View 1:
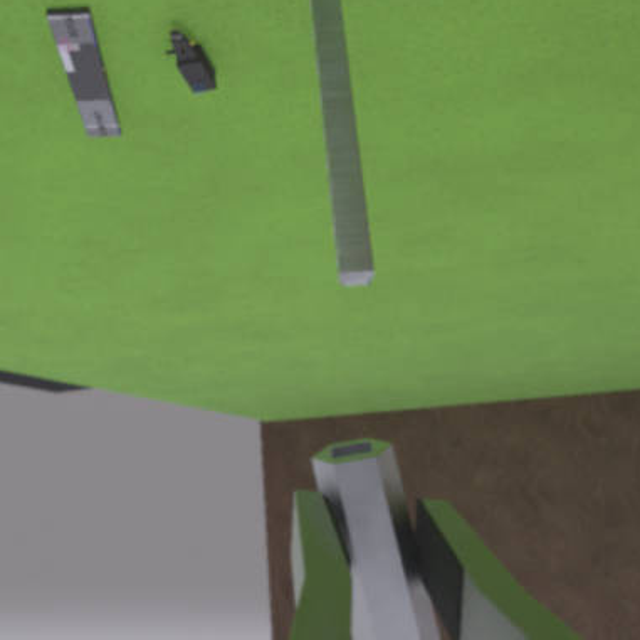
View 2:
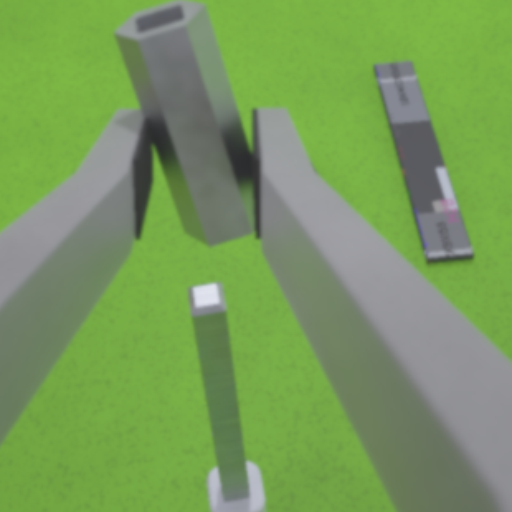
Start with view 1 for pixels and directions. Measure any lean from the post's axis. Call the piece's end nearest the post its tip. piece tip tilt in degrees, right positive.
-8
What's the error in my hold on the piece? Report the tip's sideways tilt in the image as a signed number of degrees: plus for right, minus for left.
-8°
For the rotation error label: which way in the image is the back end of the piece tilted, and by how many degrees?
Right, 8°
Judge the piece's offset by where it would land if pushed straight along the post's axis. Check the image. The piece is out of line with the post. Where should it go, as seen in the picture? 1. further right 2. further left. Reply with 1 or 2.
1
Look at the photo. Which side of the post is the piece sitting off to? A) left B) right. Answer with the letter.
A
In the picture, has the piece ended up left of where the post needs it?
Yes
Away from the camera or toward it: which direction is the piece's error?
Toward the camera.
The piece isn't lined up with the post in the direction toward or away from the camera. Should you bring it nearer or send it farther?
Farther
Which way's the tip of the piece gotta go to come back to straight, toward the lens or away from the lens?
Away
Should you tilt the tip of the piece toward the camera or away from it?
away
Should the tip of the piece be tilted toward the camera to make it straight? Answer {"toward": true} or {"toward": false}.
{"toward": false}
